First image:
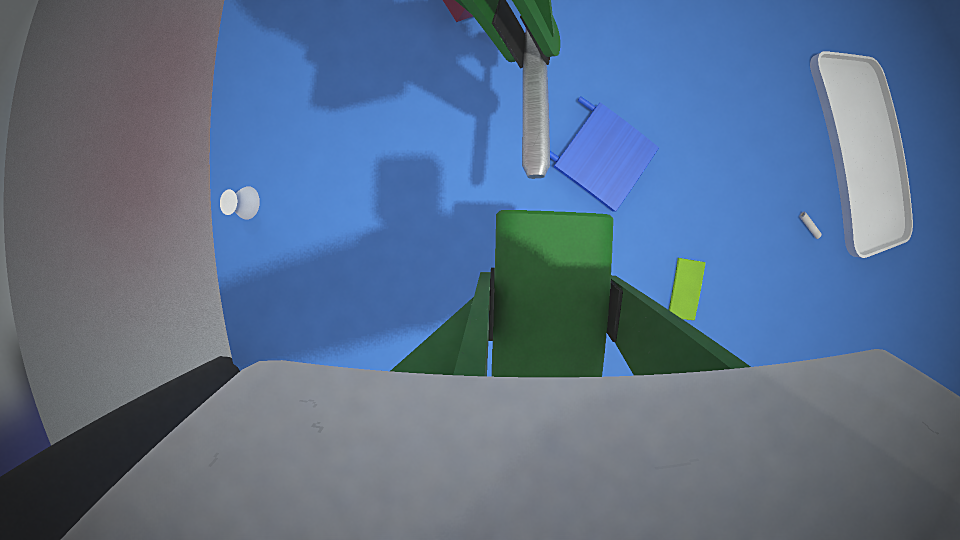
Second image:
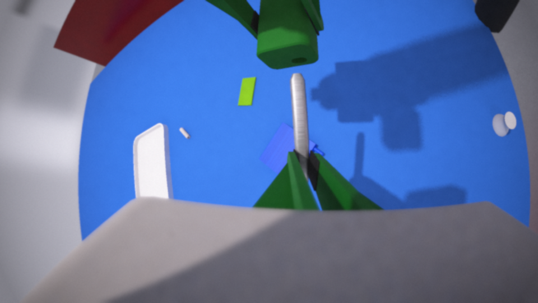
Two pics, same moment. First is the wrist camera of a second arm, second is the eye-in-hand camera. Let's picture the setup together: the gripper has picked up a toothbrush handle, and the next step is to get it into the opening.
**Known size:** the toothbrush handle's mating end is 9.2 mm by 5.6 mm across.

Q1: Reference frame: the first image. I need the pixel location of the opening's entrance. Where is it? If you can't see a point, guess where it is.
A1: (533, 213)
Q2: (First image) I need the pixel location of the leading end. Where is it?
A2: (536, 176)
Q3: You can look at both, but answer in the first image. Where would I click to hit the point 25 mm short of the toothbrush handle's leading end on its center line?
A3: (535, 110)
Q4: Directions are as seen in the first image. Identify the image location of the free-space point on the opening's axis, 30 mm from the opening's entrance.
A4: (535, 125)
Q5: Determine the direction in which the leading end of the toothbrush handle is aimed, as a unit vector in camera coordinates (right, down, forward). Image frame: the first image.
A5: [-0.05, 0.99, -0.15]
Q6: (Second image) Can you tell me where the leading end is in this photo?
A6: (296, 73)
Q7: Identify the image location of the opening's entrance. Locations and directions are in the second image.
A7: (299, 60)
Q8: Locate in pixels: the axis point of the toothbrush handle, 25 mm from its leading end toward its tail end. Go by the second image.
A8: (300, 115)
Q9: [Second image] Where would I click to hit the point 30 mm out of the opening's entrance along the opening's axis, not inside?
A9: (299, 104)
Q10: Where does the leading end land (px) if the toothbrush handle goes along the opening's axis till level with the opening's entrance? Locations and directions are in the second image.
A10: (296, 57)
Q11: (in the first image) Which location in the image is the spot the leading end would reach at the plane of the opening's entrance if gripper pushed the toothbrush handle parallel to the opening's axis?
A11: (535, 213)
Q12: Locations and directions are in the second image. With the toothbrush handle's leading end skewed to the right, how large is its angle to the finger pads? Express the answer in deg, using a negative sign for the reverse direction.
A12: -7.4
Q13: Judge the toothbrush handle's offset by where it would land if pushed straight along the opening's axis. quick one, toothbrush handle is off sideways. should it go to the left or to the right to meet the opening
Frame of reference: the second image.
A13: to the right
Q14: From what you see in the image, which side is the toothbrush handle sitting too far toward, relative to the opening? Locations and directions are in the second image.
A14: The left
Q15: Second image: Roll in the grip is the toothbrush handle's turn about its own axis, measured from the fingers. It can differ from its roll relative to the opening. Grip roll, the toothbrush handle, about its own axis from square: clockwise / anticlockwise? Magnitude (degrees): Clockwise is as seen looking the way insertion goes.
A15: Hard to tell from this view: probably between 1.0 degrees anticlockwise and 32.0 degrees anticlockwise. A closer look or another angle would help.
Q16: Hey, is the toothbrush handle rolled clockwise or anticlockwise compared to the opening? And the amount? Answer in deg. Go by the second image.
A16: Can't tell exactly from this view: somewhere between 42.0 degrees clockwise and 11.0 degrees clockwise. A closer look or another angle would help.
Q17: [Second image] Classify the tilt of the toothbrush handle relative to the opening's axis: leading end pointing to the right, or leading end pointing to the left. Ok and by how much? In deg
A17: 4.3 degrees left
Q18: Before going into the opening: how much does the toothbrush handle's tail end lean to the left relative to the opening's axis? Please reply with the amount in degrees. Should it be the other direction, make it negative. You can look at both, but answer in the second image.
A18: -4.3
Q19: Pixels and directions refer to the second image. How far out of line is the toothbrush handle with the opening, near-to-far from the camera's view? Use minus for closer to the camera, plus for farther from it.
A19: -4.3 mm
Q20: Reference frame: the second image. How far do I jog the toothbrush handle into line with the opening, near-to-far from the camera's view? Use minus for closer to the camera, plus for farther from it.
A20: +4.3 mm
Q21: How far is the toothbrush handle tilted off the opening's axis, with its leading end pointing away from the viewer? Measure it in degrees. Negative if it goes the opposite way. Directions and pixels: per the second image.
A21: -13.5
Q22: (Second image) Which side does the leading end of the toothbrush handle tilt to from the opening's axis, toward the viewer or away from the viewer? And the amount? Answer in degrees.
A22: 13.5 degrees toward
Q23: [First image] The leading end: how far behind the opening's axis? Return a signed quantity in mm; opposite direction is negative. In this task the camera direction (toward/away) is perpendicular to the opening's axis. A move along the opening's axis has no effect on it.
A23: -4.5
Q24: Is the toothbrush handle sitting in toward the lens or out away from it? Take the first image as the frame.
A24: in
